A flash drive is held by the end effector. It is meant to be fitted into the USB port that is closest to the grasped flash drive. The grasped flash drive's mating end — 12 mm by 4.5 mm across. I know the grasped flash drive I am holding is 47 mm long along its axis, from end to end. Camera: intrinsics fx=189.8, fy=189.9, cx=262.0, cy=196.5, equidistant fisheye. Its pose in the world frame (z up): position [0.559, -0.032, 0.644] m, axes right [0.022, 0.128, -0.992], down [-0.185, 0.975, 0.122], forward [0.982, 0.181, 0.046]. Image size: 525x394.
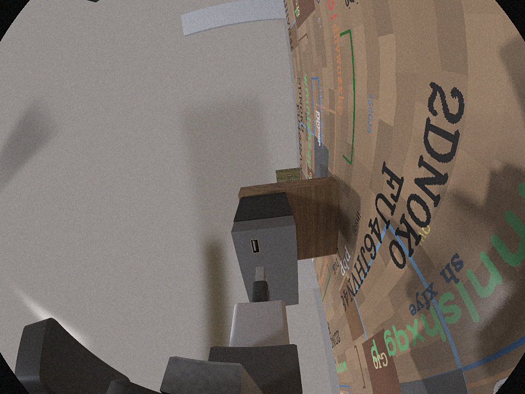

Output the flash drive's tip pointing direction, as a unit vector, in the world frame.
[0.99, -0.17, 0.00]

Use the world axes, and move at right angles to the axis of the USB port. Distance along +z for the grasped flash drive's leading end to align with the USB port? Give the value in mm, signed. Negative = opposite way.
6.3

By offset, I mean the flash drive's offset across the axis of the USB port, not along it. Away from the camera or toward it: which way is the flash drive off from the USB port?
toward

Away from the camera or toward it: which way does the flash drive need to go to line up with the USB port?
away

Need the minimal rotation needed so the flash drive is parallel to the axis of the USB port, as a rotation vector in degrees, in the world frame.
[0, 0, 0]

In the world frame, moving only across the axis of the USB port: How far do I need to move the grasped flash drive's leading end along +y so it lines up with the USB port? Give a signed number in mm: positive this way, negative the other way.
8.9
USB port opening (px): (255, 246)
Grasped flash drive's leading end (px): (261, 274)
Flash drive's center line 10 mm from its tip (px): (261, 286)
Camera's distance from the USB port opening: 15.0 cm
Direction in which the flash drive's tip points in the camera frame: [0.00, -0.35, 0.94]
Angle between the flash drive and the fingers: 0°
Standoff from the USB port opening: 42.2 mm
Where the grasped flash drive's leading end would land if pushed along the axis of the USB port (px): (261, 235)
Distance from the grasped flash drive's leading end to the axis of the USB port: 11.0 mm
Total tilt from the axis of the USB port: 0°
